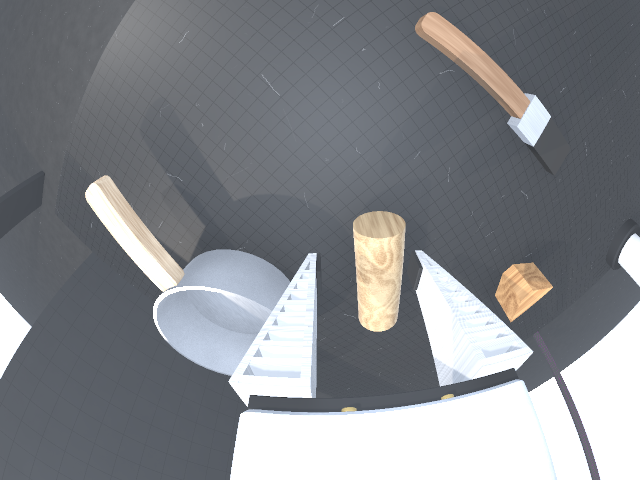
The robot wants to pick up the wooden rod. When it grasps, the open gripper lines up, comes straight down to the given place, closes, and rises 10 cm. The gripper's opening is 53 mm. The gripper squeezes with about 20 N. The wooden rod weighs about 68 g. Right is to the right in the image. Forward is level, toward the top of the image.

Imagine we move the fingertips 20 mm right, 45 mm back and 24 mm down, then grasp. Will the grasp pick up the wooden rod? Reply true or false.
false

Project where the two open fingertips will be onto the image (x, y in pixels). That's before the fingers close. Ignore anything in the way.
[347, 289] and [412, 286]

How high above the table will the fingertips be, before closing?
33 mm

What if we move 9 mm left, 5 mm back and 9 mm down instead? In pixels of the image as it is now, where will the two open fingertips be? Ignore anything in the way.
[306, 261] and [390, 259]

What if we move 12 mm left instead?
[299, 264] and [389, 262]
